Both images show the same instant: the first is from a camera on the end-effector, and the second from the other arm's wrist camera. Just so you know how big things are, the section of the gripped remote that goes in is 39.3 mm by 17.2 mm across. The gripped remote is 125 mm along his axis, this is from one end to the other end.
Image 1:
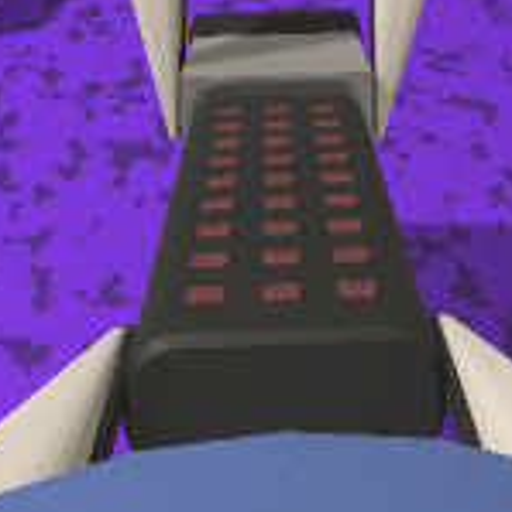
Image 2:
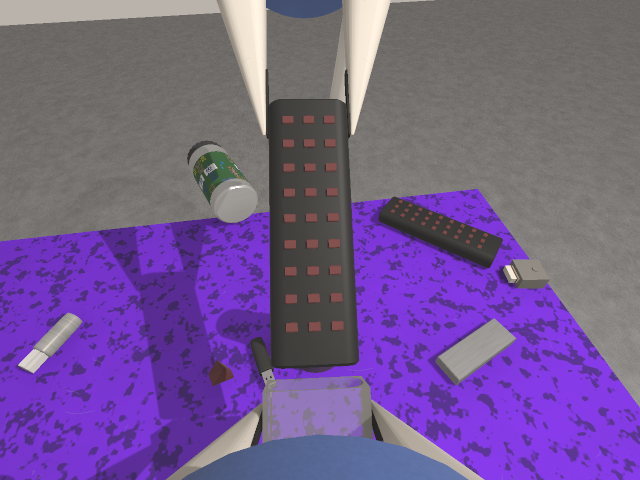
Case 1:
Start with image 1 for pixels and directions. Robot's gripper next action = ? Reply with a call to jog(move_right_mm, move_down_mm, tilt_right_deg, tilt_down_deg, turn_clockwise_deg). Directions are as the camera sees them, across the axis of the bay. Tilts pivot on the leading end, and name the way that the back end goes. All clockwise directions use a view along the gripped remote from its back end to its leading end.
jog(0.0, 0.0, 0, 0, 0)
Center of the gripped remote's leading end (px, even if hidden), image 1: (277, 131)
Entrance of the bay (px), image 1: (277, 122)
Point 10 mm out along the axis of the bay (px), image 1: (277, 133)
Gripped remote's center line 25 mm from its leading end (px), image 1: (278, 164)
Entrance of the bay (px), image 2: (315, 383)
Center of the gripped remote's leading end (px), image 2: (315, 364)
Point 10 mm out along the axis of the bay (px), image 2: (315, 359)
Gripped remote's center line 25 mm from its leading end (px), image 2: (313, 307)
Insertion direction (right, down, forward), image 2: [0.03, 0.98, -0.17]
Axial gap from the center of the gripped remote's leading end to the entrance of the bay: 8.1 mm
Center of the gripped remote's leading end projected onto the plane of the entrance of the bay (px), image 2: (315, 383)
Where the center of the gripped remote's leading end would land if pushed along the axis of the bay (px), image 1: (277, 122)
